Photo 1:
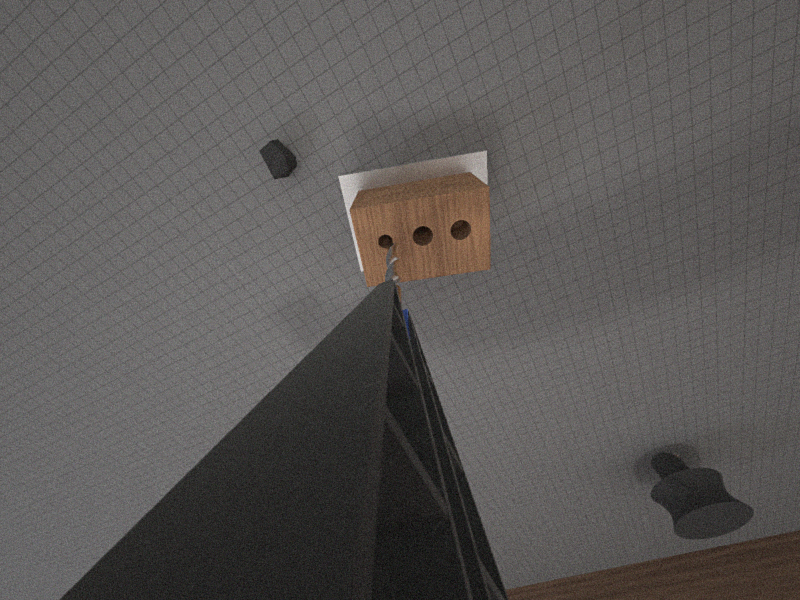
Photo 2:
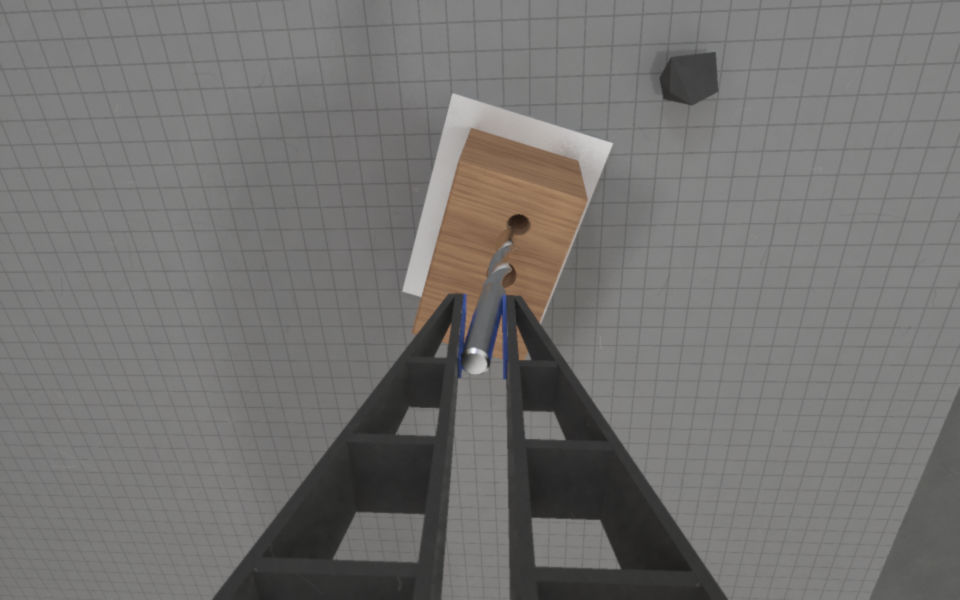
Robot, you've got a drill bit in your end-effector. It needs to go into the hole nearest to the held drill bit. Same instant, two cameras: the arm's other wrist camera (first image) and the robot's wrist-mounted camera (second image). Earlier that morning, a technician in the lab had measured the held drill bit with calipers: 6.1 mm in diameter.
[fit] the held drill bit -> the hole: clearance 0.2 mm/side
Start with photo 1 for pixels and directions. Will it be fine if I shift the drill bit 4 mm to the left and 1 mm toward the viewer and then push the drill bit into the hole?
Not yet. Tilt the drill bit's back end 4° toward the viewer, pivoting on its leading end. Then make that move, and guide it straight in.
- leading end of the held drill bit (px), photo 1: (393, 245)
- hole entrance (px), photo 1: (385, 241)
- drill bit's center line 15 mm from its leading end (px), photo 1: (393, 261)
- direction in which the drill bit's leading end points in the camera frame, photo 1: [-0.01, -0.56, 0.83]
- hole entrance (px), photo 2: (518, 225)
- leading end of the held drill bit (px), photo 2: (509, 235)
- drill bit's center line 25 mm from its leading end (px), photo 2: (499, 271)
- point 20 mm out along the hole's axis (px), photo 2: (516, 253)
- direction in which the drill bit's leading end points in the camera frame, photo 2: [0.14, -0.45, 0.88]
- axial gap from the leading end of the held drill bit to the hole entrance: 2 mm
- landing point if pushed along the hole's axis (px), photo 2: (509, 233)
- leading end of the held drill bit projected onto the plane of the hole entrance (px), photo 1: (393, 244)
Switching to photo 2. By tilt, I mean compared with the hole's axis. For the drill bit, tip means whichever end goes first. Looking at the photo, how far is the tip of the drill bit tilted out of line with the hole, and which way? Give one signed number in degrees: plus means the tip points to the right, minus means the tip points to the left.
4°
